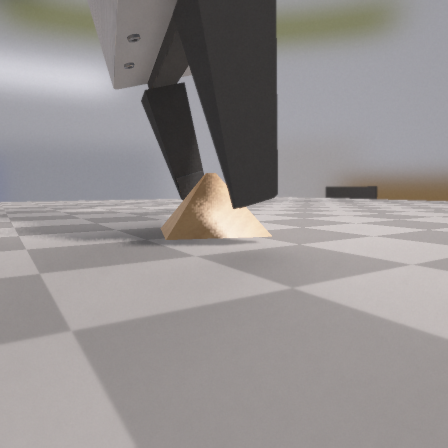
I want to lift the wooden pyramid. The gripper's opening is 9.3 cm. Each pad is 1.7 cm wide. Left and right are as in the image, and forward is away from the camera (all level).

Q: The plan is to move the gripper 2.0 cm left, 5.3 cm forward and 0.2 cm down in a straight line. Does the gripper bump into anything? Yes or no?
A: Yes
